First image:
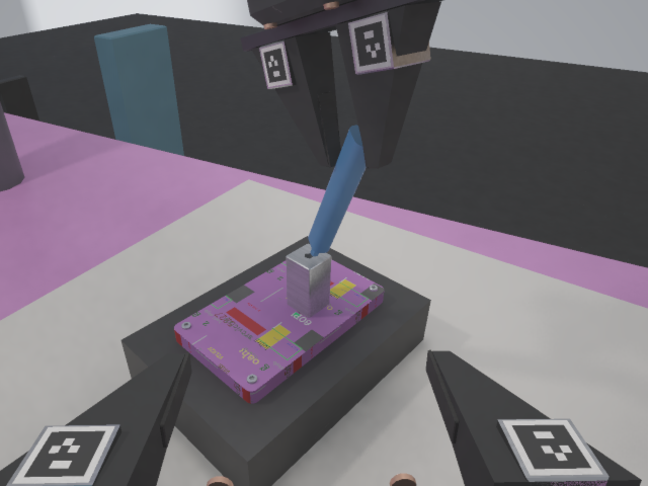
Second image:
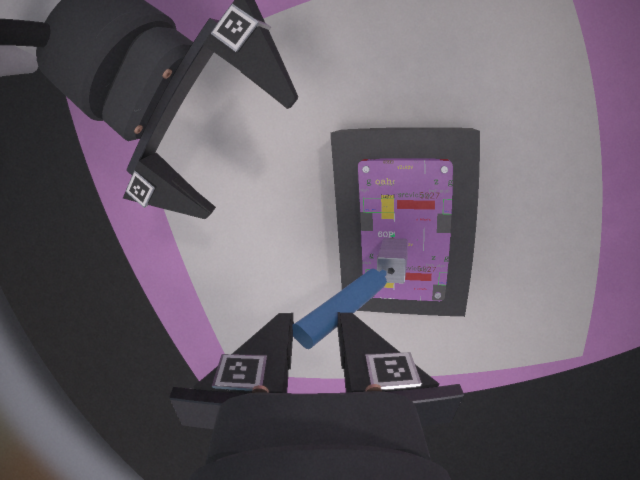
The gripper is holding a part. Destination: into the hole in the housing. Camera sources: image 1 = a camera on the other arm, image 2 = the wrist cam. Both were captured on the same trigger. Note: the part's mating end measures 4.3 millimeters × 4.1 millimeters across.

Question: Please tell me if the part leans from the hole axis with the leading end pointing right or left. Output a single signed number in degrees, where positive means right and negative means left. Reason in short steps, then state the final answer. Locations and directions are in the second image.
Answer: Leading end at (383,272)
50 mm back along its center line: (335,311)
If it were straight, that would be at (371,322)
The difference has a component of 37.9 px left
At about 2.09 px/mm, that's 37.9 / 2.09 = 18.1 mm
Its tail end leans asin(18.1 / 50) = 21° that way, so its leading end points right
Answer: +21
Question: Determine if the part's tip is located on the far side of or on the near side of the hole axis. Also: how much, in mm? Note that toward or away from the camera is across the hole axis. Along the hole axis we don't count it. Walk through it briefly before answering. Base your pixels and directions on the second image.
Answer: The second image: leading end at (383,272), hole at (390,270)
The first image: leading end at (314,253), hole at (308,255)
Let g be the gap along the axis, d the offset away from the second image's camera, and s the offset to the right in the second image
s ≈ -3.9 mm
In the second image it looks 1.9 mm out along the axis: 0.47 g + 0.88 d + 0.02 s = 1.9
In the first image it looks 1.1 mm out along the axis: 0.82 g + 0.34 d + 0.46 s = 1.1
Solving: g = 3.3 mm, d = 0.5 mm
Answer: 0.5 mm to the far side
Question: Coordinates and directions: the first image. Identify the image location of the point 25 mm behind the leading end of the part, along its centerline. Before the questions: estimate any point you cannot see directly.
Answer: (327,220)
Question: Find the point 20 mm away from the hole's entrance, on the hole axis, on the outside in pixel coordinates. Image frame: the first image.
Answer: (309,222)
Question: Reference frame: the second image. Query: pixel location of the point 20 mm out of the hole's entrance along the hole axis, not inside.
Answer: (387,287)
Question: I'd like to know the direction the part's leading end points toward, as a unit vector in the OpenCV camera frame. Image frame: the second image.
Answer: [0.61, -0.30, 0.73]
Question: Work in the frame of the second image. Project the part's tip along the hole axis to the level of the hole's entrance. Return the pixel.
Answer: (384,270)
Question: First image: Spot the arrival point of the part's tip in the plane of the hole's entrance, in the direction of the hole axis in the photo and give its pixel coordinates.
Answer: (314,259)
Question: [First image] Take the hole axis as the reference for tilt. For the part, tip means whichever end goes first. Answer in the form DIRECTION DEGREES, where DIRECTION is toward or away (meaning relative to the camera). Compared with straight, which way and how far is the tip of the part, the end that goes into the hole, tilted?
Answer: away 17
